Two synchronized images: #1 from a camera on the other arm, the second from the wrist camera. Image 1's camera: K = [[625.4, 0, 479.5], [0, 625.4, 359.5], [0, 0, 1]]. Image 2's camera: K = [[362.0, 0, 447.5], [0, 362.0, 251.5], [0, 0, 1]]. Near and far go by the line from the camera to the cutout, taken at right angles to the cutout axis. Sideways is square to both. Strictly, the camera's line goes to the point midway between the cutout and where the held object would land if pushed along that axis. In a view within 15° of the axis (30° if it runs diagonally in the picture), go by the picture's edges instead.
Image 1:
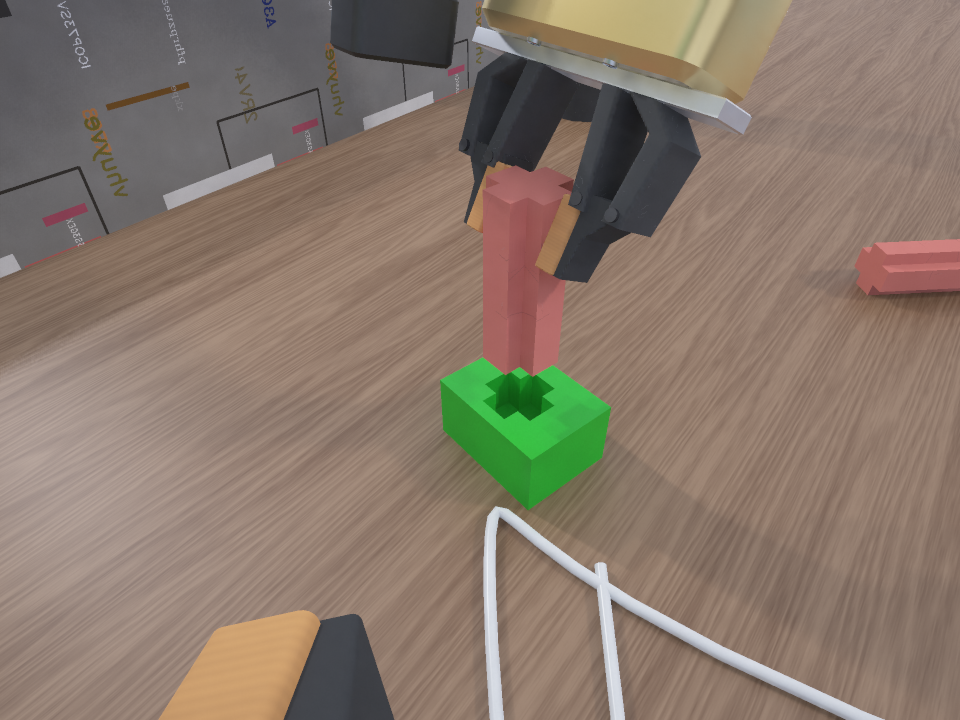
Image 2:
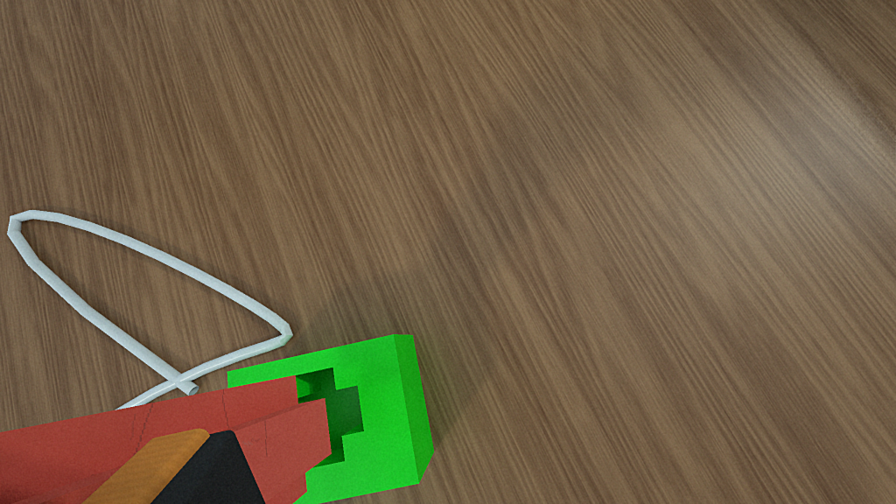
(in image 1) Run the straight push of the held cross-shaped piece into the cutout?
Yes. It's lined up and straight, so push it straight in.
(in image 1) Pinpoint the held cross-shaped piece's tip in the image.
[520, 351]
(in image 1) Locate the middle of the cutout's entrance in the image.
[519, 394]
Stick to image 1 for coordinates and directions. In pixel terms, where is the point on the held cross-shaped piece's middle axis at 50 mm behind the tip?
[525, 249]
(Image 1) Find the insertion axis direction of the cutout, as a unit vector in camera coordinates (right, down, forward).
[0.01, 0.76, 0.65]
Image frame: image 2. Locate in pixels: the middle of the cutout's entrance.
[318, 417]
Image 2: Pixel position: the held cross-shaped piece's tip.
[276, 436]
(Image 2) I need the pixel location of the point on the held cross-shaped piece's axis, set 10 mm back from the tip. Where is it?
[253, 446]
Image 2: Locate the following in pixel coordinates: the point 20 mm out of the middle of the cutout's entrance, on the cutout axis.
[286, 431]
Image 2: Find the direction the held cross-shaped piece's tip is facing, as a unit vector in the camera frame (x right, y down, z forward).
[0.11, 0.23, 0.97]
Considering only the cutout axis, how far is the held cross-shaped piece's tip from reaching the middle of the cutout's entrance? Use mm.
25.4 mm
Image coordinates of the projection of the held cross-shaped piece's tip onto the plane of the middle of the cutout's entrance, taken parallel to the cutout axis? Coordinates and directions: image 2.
[318, 416]
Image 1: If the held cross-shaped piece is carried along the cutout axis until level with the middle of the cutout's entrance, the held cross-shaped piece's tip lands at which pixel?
[518, 394]
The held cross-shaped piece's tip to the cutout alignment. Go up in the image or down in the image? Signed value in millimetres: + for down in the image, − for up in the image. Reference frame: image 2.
0.1
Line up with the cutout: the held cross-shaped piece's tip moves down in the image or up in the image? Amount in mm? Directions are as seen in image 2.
Down, 0.1 mm
